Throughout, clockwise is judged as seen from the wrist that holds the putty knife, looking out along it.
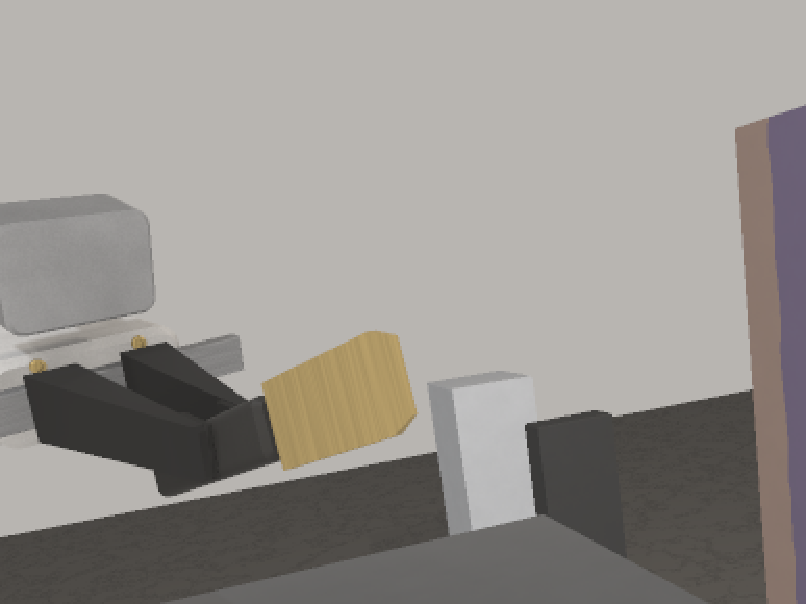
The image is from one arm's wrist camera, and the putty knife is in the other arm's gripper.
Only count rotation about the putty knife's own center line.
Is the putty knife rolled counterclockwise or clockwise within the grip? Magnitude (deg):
Counterclockwise, 8 deg
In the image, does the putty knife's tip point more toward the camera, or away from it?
Toward
